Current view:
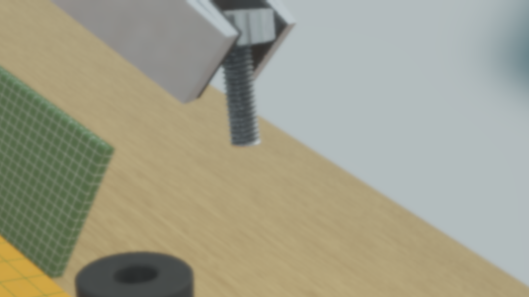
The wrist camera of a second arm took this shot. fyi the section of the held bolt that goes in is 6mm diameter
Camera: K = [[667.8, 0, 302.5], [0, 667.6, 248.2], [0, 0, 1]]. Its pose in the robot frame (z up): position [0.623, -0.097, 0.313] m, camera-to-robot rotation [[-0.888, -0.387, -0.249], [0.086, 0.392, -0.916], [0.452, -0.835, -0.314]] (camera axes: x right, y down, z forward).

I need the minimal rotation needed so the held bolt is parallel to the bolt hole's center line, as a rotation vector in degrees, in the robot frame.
[-1, -6, 0]
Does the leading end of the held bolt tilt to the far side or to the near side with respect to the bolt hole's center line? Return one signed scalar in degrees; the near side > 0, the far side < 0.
2
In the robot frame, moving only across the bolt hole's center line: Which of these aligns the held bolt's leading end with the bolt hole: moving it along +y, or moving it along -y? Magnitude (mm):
27.3 mm +y
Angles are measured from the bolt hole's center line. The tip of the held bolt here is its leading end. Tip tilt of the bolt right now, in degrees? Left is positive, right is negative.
-6°
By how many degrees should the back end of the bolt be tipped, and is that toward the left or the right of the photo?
6°, toward the right.
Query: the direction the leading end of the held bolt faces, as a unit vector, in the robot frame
[-0.51, 0.02, -0.86]
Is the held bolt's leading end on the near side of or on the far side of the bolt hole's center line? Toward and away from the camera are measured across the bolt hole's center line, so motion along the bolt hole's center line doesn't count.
far side
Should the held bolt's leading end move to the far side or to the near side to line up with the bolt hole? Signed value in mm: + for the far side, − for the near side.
-26.1
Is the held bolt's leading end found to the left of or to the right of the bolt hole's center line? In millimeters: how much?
19.2 mm right
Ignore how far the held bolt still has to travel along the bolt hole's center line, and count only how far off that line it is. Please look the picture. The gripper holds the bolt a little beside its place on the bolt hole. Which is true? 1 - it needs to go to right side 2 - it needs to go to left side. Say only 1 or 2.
2
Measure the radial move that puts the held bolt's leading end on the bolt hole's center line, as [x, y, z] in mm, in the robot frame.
[15.8, 27.3, -7.2]
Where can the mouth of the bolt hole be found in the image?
(135, 273)
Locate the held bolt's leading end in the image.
(245, 143)
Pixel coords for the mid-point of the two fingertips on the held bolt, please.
(242, 61)
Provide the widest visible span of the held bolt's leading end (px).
30
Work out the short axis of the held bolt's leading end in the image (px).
7
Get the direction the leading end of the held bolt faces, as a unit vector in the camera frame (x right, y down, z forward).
[0.07, 0.92, 0.38]
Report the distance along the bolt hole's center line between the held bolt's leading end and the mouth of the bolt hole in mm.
14.2 mm
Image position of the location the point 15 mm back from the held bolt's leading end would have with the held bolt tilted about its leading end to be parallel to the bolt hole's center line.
(246, 62)
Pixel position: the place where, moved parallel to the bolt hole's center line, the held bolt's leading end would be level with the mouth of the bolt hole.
(244, 214)
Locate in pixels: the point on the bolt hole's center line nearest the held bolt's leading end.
(129, 186)
